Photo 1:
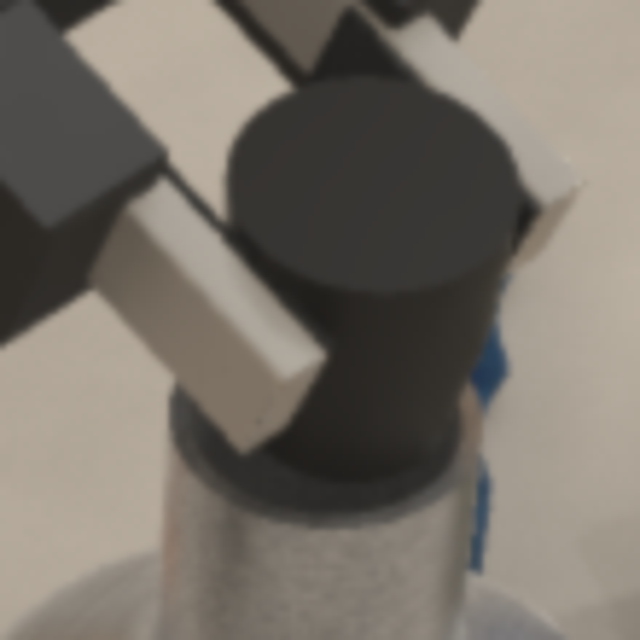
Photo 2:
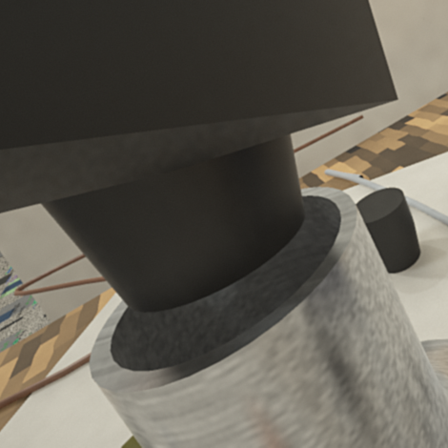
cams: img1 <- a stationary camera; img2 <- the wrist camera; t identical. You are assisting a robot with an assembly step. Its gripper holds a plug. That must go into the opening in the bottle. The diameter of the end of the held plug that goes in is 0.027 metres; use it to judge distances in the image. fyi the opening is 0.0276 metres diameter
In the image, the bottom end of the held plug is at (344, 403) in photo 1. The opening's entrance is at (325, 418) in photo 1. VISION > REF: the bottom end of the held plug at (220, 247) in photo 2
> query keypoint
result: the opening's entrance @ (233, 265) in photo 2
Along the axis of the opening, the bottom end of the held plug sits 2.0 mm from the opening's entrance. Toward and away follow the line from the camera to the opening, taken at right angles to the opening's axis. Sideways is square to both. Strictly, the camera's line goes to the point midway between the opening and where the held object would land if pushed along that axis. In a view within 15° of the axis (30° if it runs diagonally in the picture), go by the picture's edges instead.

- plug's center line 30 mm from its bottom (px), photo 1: (371, 198)
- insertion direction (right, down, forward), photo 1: [0.03, 0.70, 0.71]
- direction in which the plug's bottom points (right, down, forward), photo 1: [0.01, 0.64, 0.77]
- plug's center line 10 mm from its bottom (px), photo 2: (187, 173)
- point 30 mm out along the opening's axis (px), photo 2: (99, 30)
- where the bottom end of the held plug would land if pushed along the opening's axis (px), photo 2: (228, 261)
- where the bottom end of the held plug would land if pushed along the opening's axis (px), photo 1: (343, 417)

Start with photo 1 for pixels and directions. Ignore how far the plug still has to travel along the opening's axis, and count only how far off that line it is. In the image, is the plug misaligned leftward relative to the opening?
No

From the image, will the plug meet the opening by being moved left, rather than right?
Yes

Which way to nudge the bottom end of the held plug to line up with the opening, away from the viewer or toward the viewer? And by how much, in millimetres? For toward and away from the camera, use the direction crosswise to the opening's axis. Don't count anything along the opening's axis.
toward, 0.4 mm

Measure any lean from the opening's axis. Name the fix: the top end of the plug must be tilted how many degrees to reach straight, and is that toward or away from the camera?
4.8 degrees away from the camera

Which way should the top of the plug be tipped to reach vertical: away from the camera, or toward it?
away

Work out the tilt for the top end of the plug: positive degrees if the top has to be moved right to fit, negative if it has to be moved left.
-1.6°

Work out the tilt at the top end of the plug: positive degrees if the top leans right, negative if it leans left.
+1.6°
